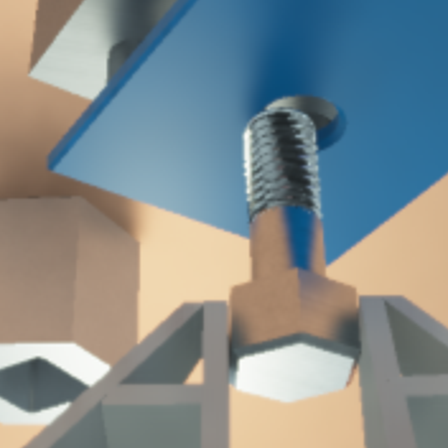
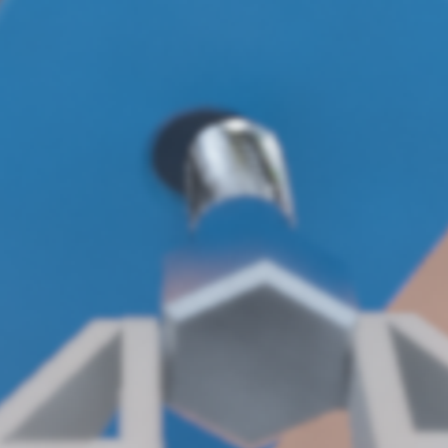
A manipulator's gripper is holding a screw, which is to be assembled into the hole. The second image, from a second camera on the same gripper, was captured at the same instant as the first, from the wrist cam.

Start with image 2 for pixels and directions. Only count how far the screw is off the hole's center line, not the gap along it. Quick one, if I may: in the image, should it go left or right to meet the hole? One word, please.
left
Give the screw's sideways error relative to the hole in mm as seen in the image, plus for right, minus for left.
+2 mm
